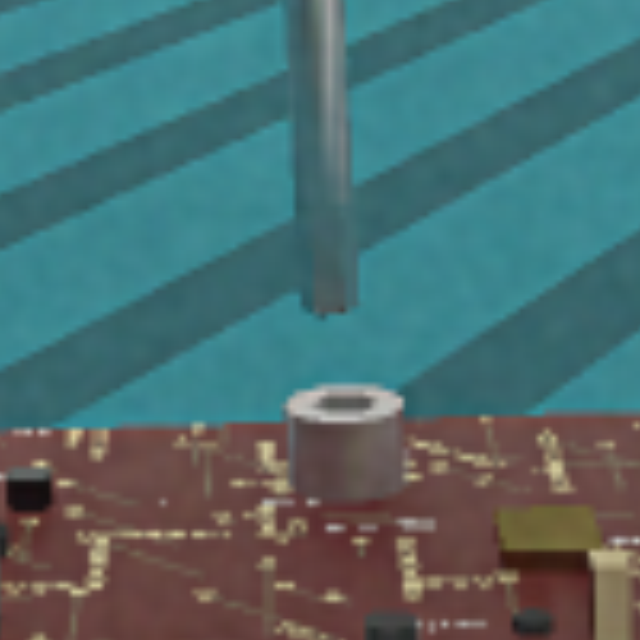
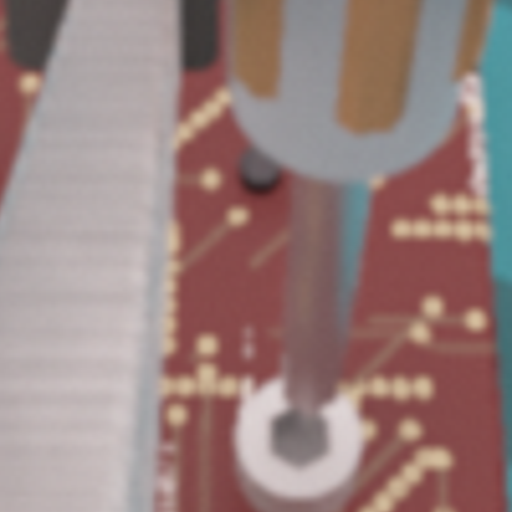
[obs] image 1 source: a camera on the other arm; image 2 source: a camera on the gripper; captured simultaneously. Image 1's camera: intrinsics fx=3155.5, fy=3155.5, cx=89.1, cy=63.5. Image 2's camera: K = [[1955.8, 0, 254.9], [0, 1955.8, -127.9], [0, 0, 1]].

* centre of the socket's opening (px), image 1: (344, 403)
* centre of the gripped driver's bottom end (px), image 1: (330, 309)
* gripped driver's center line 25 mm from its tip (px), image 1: (315, 33)
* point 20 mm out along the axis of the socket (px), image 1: (337, 186)
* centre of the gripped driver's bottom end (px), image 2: (309, 387)
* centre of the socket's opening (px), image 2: (299, 436)
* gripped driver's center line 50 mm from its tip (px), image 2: (344, 67)
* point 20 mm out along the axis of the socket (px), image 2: (305, 343)
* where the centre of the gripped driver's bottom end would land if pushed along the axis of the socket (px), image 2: (307, 424)
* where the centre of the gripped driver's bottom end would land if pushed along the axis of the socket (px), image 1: (333, 401)
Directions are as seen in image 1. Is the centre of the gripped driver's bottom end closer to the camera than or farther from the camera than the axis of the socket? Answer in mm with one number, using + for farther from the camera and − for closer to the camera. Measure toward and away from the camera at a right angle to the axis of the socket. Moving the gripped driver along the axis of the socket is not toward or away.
1
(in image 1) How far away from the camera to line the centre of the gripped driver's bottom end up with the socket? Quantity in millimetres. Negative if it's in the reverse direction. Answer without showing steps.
-1
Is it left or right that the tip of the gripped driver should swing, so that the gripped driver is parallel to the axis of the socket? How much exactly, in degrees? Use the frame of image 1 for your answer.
left, 1°
